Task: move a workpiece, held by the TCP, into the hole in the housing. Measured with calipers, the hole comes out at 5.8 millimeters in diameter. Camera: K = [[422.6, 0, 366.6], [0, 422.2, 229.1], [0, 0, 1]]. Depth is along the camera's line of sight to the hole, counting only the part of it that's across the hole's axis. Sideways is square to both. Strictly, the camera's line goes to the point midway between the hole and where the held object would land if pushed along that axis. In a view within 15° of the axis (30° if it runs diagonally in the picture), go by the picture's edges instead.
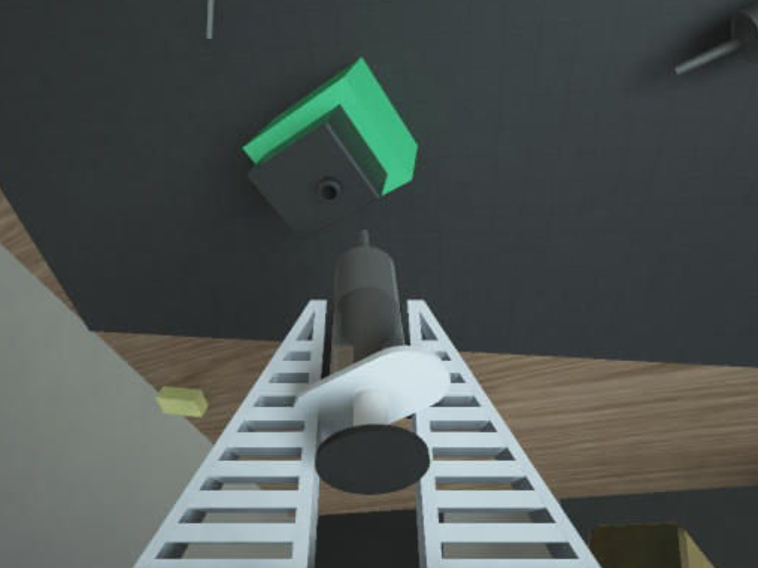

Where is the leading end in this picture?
(363, 233)
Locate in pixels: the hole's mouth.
(328, 192)
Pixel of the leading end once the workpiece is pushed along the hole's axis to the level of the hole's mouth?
(364, 230)
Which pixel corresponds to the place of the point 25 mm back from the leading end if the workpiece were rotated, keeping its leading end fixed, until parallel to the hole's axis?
(350, 275)
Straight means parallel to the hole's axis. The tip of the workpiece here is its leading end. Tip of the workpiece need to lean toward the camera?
Yes
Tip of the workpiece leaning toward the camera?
No
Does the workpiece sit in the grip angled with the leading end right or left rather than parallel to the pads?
left
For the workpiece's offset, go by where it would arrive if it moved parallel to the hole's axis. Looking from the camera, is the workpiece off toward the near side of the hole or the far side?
Far side
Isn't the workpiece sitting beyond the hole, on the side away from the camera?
Yes
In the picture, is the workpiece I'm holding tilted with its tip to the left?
Yes
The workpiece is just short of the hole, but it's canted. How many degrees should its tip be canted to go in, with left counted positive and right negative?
-10.1°
